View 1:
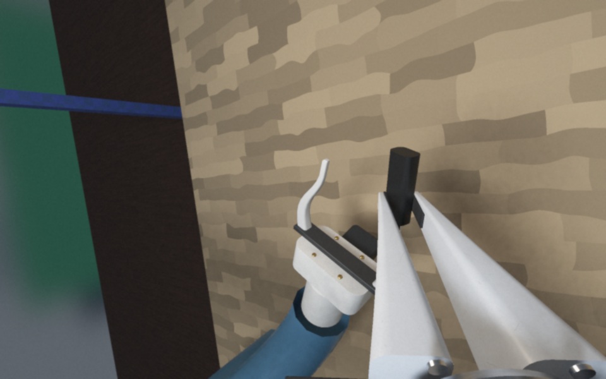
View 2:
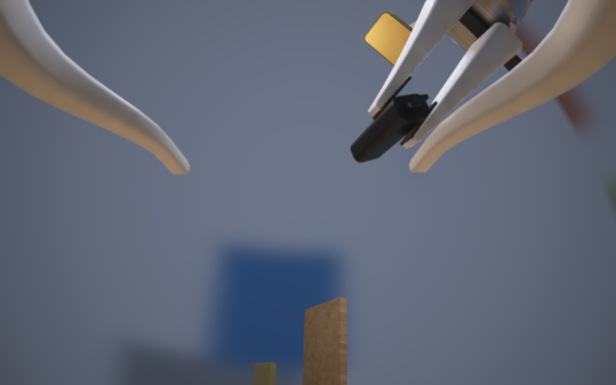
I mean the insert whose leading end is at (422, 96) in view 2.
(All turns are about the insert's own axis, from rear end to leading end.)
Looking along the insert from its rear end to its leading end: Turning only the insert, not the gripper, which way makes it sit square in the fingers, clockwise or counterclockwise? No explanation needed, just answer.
Clockwise
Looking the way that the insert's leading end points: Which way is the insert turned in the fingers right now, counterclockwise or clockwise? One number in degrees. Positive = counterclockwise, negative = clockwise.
30
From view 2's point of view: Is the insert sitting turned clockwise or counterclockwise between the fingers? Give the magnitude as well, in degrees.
Clockwise, 30°
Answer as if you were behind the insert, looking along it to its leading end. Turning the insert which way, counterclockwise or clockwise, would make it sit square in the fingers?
Clockwise
